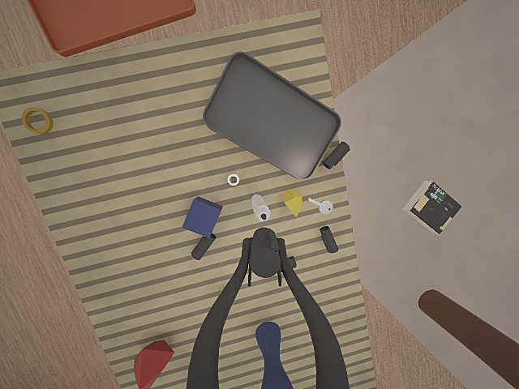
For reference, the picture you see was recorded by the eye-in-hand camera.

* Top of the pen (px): (264, 218)
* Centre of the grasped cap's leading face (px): (263, 237)
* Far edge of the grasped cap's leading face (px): (266, 247)
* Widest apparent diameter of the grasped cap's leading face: 21 px
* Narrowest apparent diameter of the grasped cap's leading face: 21 px
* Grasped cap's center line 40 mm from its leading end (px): (264, 257)
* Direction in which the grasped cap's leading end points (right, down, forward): [0.00, -0.07, 1.00]
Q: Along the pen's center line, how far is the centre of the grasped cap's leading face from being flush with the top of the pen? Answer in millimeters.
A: Hard to tell from this far: about 36 to 58 mm. A closer look would help.
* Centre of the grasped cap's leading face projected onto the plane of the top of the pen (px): (258, 219)
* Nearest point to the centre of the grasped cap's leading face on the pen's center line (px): (272, 236)
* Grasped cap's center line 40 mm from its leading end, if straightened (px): (270, 262)
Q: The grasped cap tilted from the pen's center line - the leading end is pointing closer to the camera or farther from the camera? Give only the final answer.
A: Farther
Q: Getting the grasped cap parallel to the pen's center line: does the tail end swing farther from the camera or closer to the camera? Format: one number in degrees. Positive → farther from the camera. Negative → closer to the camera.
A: +6
